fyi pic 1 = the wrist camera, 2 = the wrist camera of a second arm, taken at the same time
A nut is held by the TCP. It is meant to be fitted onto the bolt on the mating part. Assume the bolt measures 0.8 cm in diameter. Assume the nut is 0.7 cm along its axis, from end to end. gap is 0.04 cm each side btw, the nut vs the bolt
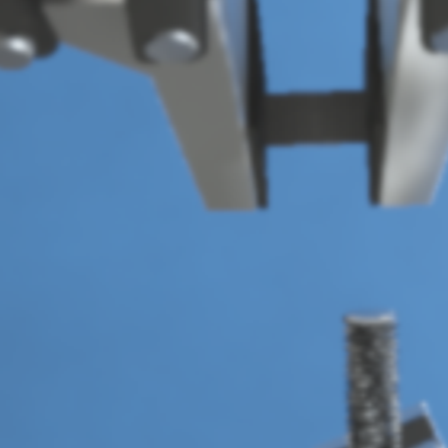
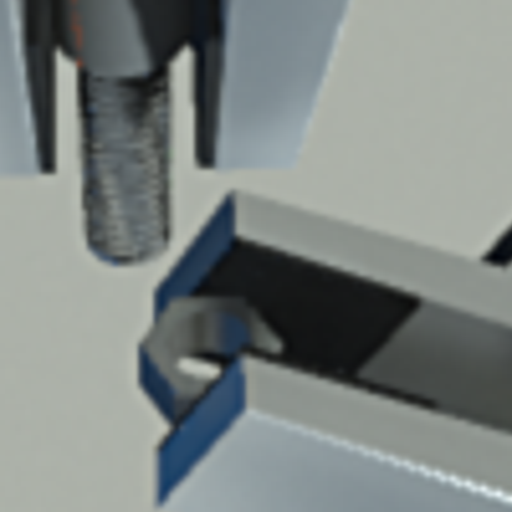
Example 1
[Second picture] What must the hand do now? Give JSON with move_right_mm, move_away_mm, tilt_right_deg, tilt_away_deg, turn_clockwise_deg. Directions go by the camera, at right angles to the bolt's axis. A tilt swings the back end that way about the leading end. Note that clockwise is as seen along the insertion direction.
{"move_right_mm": -7.8, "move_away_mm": -6.8, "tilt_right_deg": 0, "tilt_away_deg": 0, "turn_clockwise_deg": 0}
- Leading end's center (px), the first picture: [316, 144]
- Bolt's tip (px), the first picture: [370, 313]
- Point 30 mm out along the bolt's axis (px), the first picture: [364, 96]
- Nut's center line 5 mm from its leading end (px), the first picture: [315, 106]
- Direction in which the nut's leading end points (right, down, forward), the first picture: [0.03, 1.00, 0.07]
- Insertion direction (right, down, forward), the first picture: [0.03, 1.00, 0.07]
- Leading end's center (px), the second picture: [210, 343]
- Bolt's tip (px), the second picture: [128, 236]
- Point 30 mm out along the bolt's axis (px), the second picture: [134, 433]
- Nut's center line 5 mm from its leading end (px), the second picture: [209, 373]
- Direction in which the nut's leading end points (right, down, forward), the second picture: [-0.02, -0.71, -0.71]
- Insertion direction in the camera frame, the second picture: [-0.02, -0.71, -0.71]
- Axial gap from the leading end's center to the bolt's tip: 23.8 mm
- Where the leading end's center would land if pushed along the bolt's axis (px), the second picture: [213, 181]
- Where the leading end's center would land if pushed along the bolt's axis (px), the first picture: [322, 325]
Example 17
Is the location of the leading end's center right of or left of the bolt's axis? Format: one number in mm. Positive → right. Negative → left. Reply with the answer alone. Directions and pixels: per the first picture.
-6.5
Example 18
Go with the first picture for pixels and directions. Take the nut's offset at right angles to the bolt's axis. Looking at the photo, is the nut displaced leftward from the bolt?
Yes
